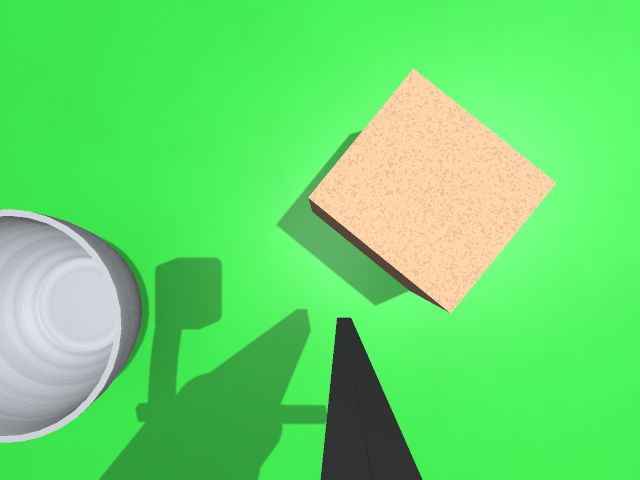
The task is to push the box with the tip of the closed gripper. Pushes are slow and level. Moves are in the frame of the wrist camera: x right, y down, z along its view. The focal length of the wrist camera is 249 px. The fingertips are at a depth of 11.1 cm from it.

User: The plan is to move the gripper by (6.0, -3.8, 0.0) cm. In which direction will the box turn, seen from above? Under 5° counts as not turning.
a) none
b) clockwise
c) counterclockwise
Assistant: c
